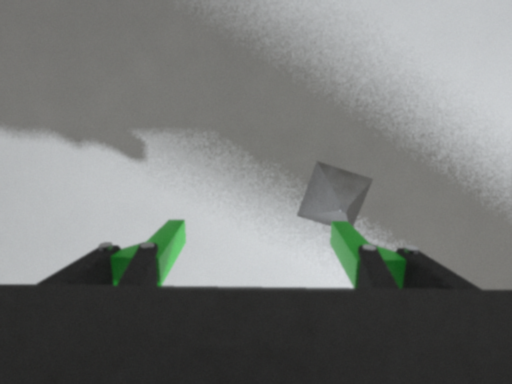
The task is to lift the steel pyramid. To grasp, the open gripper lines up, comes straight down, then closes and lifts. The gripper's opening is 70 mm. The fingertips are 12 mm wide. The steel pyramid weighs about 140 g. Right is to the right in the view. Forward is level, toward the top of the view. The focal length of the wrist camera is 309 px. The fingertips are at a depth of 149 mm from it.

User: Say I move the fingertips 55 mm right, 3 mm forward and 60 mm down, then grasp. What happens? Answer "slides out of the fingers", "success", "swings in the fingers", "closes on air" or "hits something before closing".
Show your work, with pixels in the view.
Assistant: Open fingertips: [288, 194] and [393, 195]
Their height above the table: 19 mm
Way in: clear.
The fingers overlap it by 7 mm from their tips.
They meet a corner or a slope.
That's too steep for friction to hold.
Answer: slides out of the fingers
